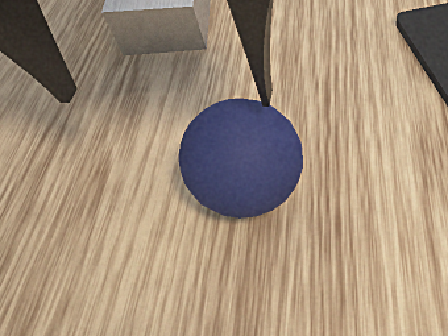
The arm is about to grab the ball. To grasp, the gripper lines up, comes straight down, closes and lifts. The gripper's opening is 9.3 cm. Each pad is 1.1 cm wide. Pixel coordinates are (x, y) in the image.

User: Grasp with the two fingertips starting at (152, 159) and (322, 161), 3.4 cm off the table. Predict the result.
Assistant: It's held firmly, and lifts cleanly.
